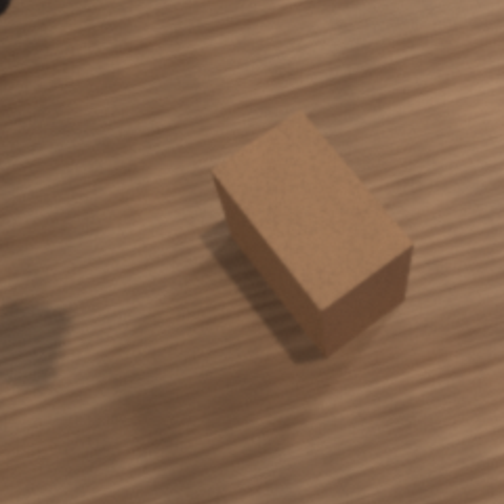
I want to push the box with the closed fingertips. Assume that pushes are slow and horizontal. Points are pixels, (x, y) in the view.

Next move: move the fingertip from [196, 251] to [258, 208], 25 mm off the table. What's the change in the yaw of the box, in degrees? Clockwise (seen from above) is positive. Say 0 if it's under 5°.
17
